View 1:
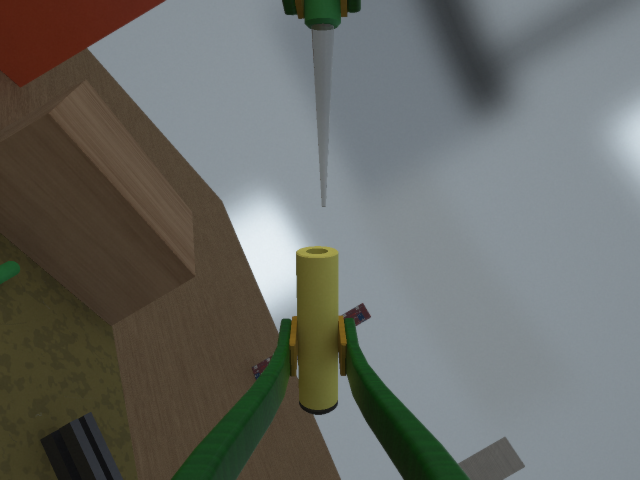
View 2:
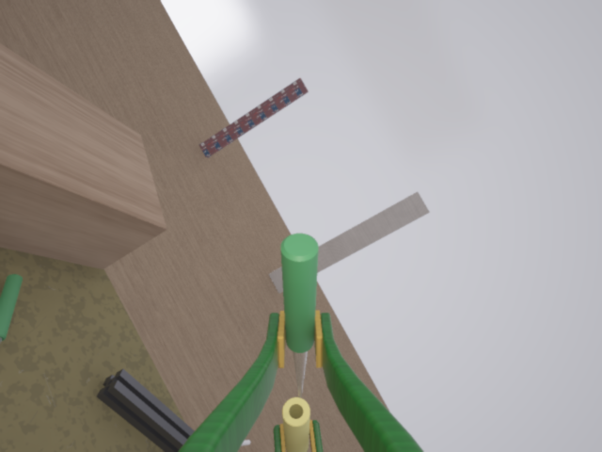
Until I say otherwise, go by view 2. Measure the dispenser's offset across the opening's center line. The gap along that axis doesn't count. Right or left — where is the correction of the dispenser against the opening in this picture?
Left

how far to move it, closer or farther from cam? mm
closer, 2 mm
